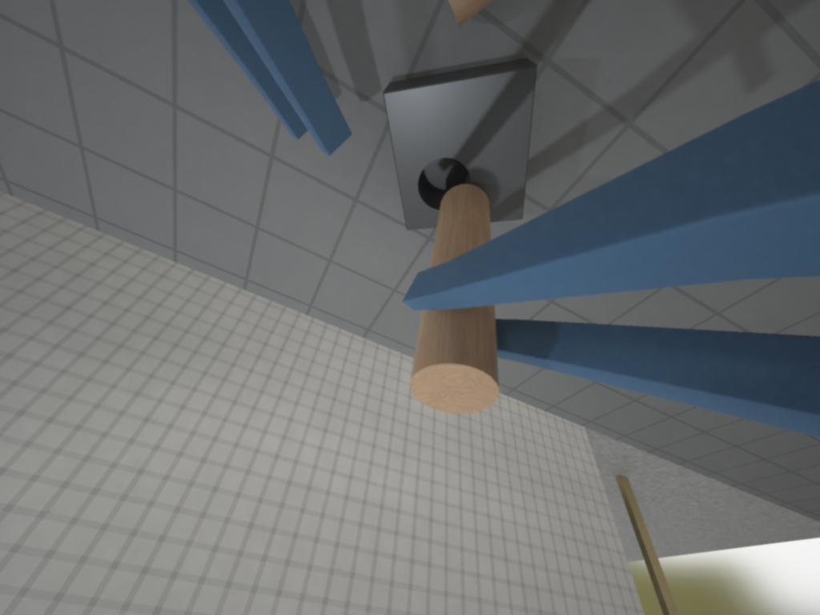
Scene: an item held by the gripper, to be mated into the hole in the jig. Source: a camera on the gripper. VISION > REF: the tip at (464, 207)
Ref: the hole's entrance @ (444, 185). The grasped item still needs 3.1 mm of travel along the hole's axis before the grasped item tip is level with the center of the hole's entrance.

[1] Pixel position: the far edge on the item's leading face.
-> (464, 229)
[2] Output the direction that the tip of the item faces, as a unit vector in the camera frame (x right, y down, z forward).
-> [0.16, -0.70, 0.70]
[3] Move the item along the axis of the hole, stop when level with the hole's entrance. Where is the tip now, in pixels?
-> (464, 205)
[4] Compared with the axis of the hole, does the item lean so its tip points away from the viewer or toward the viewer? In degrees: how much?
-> 0 degrees
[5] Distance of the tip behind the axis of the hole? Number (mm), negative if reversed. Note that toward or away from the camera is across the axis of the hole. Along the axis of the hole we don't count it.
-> 11.6
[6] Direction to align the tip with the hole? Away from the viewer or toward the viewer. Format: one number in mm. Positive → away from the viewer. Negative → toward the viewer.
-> -11.6
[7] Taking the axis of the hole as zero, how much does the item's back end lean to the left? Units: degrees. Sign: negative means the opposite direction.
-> 4
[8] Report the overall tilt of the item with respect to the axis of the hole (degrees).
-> 4
